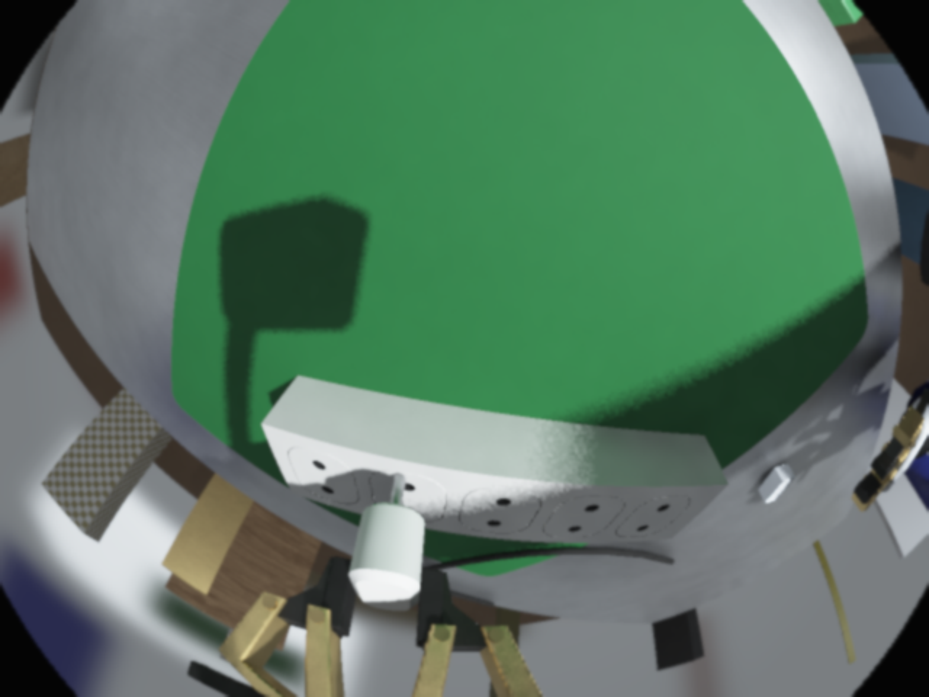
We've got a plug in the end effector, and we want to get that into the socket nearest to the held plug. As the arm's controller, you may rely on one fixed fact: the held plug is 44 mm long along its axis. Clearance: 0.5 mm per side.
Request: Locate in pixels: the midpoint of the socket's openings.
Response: [407, 499]
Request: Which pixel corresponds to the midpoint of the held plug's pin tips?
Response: [400, 491]
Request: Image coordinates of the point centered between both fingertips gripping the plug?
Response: [388, 573]
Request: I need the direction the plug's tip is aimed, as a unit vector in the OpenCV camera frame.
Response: [-0.01, -0.48, 0.88]
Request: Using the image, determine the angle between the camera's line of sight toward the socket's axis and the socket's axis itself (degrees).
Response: 61
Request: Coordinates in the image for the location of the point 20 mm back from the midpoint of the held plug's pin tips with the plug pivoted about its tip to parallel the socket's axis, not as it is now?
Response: [387, 536]
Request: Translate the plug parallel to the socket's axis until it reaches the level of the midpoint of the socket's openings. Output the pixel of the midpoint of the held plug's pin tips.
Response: [400, 489]
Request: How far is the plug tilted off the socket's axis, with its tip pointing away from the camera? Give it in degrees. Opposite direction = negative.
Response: 5
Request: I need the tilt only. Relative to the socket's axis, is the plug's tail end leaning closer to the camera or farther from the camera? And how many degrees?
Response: 5 degrees closer
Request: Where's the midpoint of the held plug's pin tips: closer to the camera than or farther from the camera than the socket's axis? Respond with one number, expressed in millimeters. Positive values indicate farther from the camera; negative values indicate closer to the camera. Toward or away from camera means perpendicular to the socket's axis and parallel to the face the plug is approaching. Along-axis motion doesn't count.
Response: -6
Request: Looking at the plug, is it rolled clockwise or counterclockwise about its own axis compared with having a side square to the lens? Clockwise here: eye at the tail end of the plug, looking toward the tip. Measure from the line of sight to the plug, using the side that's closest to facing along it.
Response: counterclockwise
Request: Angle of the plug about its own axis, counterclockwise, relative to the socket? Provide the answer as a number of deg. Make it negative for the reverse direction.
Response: 0
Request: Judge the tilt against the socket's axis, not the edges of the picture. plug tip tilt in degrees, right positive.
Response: -5
